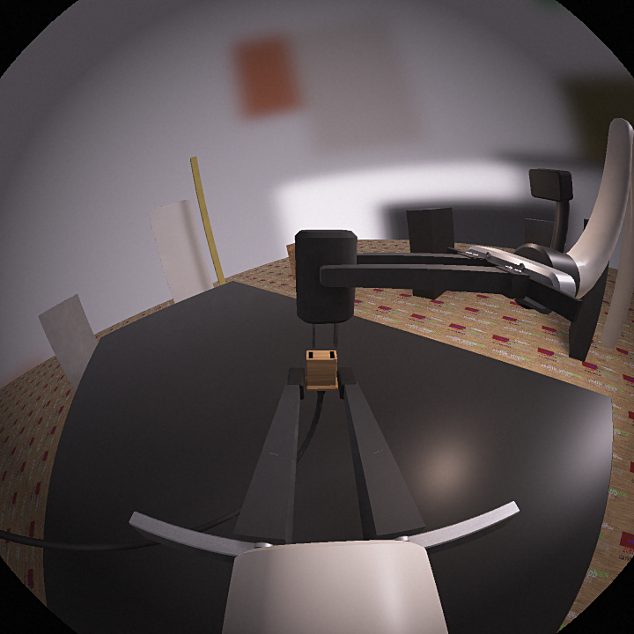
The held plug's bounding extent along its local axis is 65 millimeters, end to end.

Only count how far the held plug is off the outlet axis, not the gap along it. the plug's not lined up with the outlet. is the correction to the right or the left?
to the left
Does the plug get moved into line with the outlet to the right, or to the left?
left
